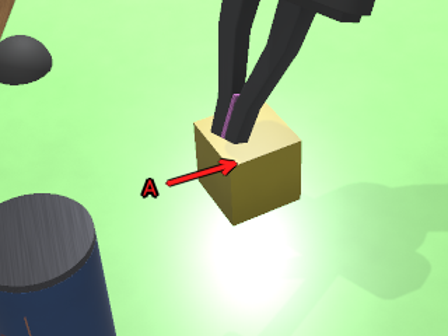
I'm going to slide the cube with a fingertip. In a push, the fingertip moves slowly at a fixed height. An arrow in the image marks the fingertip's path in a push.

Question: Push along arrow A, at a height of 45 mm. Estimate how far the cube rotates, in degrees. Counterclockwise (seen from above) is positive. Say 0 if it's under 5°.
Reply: 25
